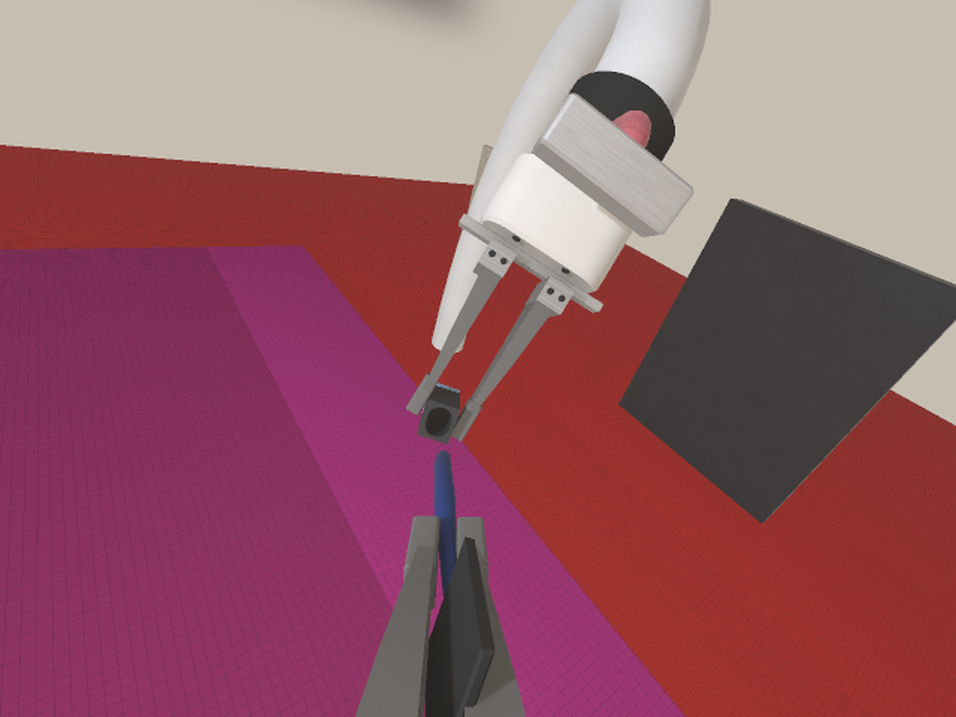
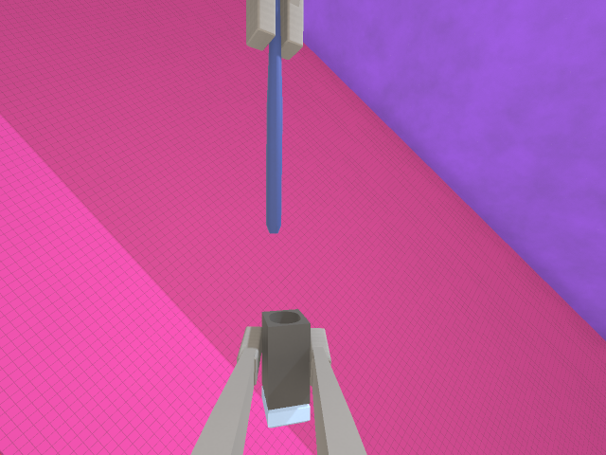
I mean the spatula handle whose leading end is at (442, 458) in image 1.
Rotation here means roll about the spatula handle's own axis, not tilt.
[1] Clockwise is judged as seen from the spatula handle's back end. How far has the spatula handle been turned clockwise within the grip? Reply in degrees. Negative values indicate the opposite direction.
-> 17
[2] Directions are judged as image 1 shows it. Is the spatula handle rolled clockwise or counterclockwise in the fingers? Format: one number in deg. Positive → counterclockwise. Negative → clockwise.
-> -17
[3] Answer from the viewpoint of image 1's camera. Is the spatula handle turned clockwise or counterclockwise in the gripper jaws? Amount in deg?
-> 17 degrees clockwise
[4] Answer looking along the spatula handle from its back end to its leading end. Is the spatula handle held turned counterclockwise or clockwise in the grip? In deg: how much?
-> 17 degrees clockwise
